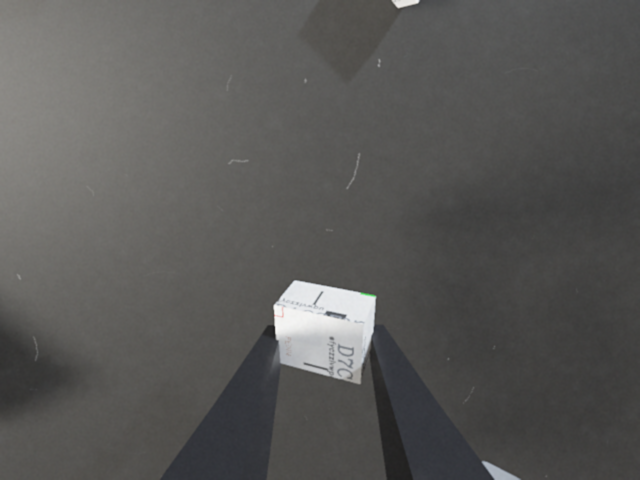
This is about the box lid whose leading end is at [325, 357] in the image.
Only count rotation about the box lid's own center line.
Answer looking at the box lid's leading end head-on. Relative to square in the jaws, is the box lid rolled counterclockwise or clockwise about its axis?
counterclockwise
